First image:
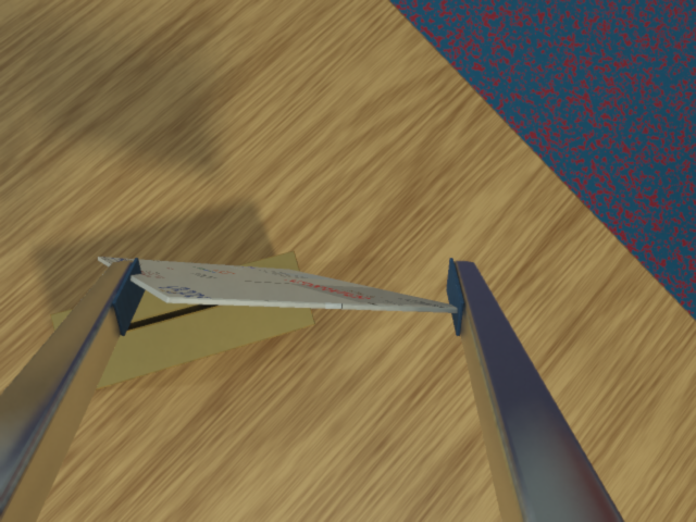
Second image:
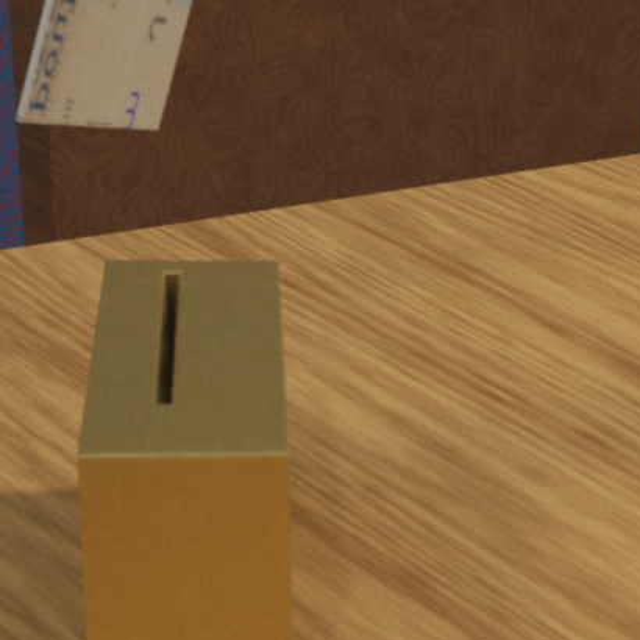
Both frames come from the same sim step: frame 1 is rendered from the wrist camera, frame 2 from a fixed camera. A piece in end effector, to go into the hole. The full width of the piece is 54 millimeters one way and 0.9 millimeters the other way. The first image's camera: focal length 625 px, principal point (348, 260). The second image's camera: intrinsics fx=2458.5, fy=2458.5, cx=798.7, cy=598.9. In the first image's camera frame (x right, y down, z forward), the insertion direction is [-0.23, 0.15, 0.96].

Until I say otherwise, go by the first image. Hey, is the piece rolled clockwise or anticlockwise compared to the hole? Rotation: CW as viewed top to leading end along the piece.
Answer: Clockwise

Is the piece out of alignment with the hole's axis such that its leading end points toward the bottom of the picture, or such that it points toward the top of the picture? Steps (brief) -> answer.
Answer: Leading end at (200, 264)
50 mm back along its center line: (261, 283)
If it were straight, that would be at (200, 228)
The difference has a component of 50.0 px toward the bottom of the picture
At about 4.76 px/mm, that's 50.0 / 4.76 = 10.5 mm
Its top leans asin(10.5 / 50) = 12° that way, so its leading end points toward the top of the picture
Answer: Up

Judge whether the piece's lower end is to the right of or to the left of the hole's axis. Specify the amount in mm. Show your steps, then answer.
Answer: Leading end at (200, 264), hole at (205, 305)
Gap along the axis ≈ 29.6 mm
Pushed straight in, it lands at (200, 278)
Its miss has a component of 6.1 px to the left
Scale that way ≈ 3.15 px/mm
Offset = 6.1 / 3.15 = 1.9 mm
Answer: Left, 1.9 mm

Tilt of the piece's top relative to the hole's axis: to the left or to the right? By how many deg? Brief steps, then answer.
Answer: Leading end at (200, 264)
50 mm back along its center line: (261, 283)
If it were straight, that would be at (200, 228)
The difference has a component of 63.7 px to the right
At about 4.9 px/mm, that's 63.7 / 4.9 = 13.0 mm
Its top leans asin(13.0 / 50) = 15° that way, so its leading end points to the left
Answer: Right, 15°

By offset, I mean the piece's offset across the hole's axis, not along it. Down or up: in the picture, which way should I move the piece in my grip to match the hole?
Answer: down

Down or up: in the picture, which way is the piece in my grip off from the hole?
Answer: up

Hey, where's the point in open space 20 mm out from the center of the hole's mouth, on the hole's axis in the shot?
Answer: (205, 299)

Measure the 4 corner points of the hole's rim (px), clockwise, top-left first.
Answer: (118, 326), (284, 280), (286, 286), (120, 332)

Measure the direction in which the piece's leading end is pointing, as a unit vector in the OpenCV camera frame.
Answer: [-0.47, -0.07, 0.88]

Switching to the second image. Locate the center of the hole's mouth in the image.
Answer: (168, 332)

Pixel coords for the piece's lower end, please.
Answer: (92, 126)

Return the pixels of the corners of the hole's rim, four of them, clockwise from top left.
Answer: (165, 271), (179, 271), (171, 401), (155, 401)

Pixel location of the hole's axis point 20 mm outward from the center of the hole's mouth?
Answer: (162, 196)

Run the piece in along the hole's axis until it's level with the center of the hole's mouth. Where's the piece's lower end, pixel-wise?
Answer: (102, 330)

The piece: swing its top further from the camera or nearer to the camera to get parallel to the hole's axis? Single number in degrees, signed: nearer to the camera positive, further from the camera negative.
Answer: +10

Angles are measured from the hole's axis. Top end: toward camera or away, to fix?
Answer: toward
